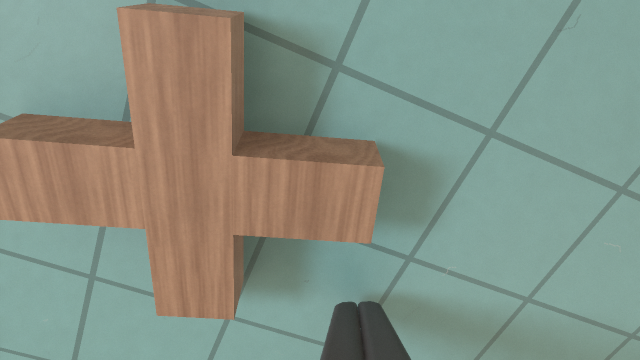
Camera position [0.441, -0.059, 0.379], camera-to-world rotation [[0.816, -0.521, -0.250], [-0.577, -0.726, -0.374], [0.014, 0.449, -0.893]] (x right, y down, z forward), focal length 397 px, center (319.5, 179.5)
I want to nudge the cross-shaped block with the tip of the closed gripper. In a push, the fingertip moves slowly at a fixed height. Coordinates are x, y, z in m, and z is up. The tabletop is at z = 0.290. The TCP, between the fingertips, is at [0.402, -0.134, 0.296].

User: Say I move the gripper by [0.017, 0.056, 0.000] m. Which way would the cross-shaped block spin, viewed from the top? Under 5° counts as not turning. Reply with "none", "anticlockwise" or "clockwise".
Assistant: anticlockwise
